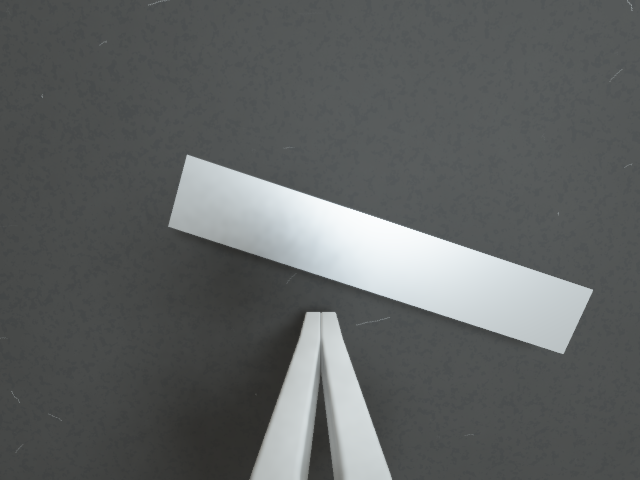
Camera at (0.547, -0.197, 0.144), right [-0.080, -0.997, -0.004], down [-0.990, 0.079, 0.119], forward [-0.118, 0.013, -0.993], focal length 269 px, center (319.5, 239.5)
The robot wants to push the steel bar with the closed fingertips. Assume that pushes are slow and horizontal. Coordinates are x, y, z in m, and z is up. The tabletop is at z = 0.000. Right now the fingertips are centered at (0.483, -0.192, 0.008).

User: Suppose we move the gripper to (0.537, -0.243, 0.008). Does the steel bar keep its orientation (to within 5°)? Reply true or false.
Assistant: true

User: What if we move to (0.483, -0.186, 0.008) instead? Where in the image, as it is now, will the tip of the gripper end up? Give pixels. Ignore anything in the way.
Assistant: (308, 330)

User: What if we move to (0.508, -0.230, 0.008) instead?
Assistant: (390, 278)
